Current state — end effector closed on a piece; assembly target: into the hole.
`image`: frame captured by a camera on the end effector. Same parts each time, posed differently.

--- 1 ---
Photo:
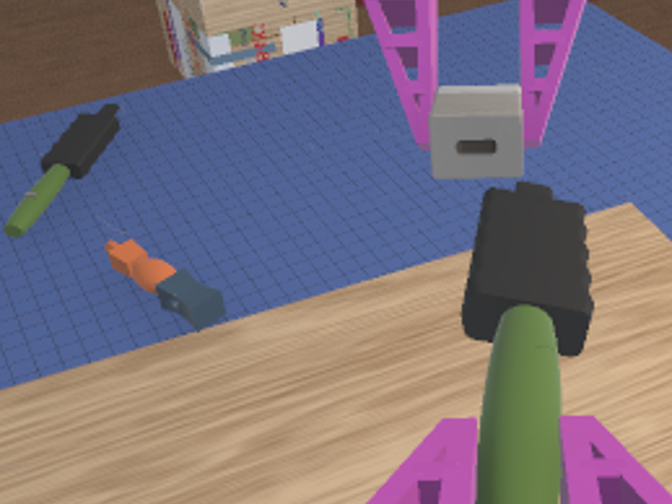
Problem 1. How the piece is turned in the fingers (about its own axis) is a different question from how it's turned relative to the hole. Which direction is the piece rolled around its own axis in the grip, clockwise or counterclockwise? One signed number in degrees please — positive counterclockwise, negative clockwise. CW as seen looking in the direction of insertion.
-11.6

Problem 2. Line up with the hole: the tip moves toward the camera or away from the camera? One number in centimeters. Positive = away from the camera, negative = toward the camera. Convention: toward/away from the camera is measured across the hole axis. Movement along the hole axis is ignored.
-0.5

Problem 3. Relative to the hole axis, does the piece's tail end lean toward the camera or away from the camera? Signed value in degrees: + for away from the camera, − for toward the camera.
-0.8

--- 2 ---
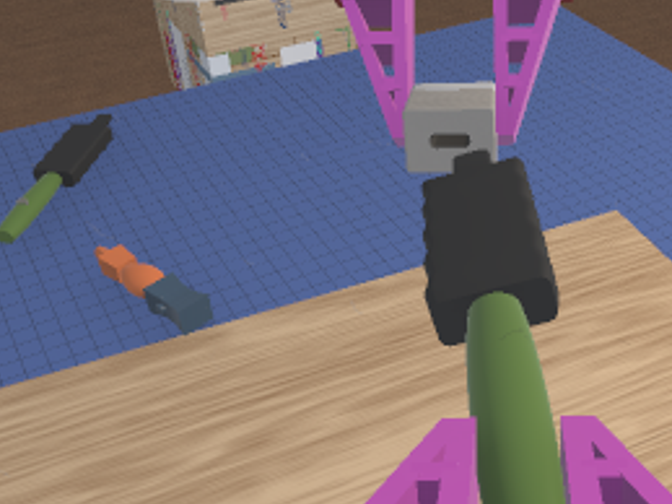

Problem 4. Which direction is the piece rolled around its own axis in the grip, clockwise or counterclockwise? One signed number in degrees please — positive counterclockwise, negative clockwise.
12.0

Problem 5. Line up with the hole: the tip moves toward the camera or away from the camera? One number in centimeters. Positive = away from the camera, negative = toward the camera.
0.2

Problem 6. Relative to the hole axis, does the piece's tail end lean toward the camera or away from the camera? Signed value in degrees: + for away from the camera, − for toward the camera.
4.0

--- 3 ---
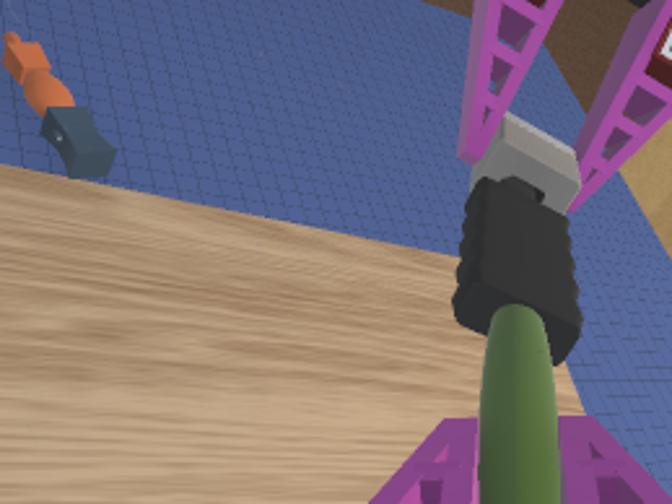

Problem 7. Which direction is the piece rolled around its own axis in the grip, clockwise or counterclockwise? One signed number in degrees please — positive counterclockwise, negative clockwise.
-29.0

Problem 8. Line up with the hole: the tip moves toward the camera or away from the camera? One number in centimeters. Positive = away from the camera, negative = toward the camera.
0.1

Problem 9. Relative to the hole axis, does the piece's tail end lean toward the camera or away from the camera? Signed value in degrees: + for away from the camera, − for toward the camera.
0.5

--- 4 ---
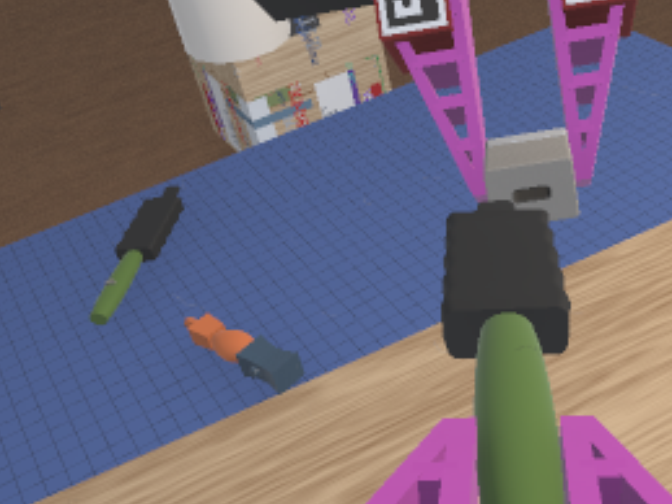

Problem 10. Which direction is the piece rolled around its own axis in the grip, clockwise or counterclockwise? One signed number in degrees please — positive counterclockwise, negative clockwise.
0.0

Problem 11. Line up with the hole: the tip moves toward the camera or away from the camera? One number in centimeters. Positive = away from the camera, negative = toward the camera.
0.2

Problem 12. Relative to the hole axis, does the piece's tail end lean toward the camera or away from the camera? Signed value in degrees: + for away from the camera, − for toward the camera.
-1.8
